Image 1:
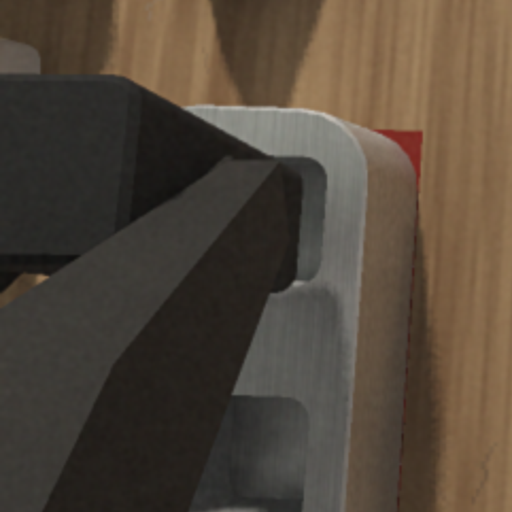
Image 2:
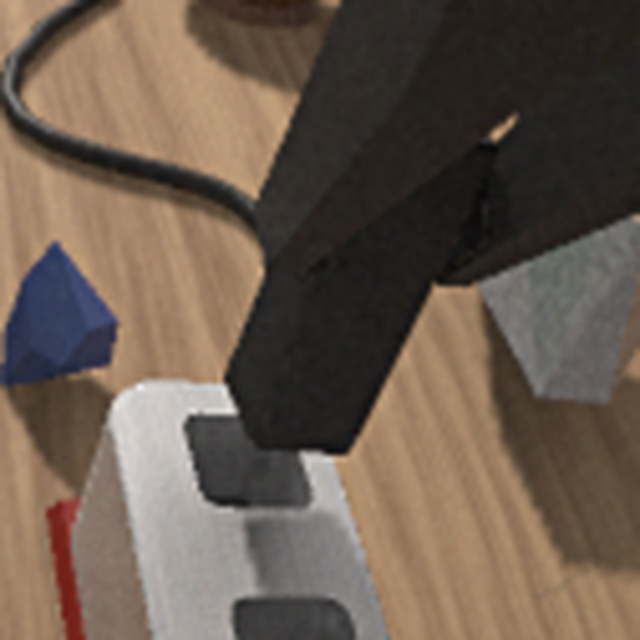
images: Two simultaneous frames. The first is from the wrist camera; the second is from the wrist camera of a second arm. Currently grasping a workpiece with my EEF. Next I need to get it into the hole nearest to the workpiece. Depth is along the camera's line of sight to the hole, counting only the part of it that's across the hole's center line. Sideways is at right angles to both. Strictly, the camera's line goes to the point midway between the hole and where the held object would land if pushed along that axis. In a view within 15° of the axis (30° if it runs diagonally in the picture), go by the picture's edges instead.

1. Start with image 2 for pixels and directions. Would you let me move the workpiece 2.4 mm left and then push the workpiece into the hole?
Not yet. Tilt the workpiece's back end 6 degrees toward the camera, pivoting on its tip. Then make that move, and push it straight in.
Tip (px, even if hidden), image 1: (237, 229)
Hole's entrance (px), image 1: (260, 219)
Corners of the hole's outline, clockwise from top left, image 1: (201, 153), (329, 157), (319, 286), (190, 282)
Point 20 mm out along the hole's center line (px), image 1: (202, 215)
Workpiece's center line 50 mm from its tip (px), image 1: (56, 173)
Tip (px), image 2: (285, 416)
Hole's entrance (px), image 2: (248, 460)
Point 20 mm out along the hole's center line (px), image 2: (288, 372)
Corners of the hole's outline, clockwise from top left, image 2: (179, 412), (289, 418), (318, 510), (203, 507)
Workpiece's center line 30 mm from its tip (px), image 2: (357, 256)
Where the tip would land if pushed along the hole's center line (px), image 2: (260, 469)
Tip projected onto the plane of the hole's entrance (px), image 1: (270, 230)
